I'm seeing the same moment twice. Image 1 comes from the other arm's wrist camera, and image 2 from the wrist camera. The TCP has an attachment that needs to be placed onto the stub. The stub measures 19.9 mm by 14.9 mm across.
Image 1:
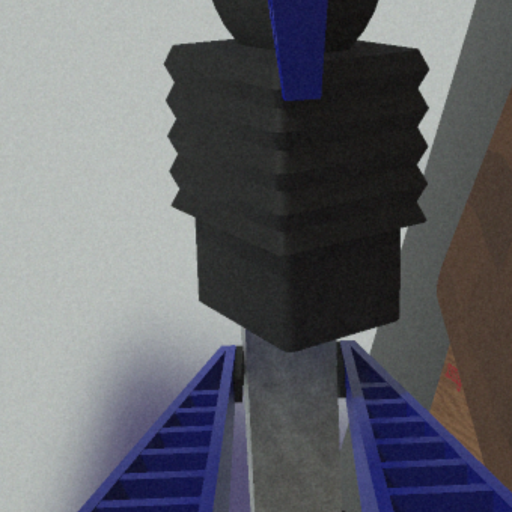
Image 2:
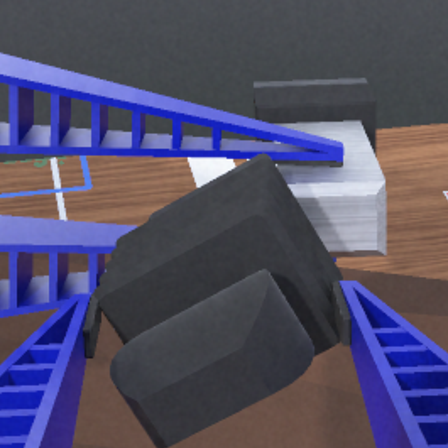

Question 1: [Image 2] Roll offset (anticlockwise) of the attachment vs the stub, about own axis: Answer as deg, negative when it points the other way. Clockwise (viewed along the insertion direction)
28.6
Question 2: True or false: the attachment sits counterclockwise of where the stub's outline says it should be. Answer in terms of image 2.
True.
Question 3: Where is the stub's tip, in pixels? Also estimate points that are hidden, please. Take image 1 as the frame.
(283, 281)
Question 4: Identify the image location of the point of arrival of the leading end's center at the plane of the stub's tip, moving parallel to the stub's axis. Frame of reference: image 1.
(296, 316)
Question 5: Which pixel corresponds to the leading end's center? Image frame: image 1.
(296, 310)
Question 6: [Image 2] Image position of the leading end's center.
(234, 230)
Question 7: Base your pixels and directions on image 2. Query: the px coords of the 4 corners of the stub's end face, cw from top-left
(290, 197), (376, 194), (377, 249), (292, 252)
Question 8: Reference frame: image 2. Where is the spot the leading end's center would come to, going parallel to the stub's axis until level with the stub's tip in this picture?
(234, 228)
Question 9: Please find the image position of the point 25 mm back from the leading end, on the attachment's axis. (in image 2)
(225, 282)
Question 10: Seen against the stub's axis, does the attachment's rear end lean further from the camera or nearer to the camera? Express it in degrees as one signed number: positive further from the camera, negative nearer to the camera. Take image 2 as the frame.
0.7
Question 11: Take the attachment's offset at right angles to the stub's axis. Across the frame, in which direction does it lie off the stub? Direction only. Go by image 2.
left
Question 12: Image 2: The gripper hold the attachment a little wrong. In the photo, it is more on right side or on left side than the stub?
Left side
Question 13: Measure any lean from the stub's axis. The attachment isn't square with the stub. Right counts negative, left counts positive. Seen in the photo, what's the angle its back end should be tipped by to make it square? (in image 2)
-3.3°
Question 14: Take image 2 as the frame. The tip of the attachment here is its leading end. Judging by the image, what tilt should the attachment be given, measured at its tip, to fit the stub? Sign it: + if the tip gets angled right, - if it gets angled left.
-3.3°
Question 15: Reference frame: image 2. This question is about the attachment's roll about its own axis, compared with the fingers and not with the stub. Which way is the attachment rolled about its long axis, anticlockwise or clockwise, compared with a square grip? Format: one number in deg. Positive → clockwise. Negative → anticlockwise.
-28.6
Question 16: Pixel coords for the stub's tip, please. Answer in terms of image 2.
(334, 223)
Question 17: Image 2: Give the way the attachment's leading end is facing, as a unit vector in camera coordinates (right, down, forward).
[0.07, -0.25, 0.97]
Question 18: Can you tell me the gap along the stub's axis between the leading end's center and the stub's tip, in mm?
1.0
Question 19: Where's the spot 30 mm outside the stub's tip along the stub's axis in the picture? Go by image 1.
(275, 107)
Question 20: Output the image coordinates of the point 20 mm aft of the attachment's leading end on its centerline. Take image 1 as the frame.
(294, 184)
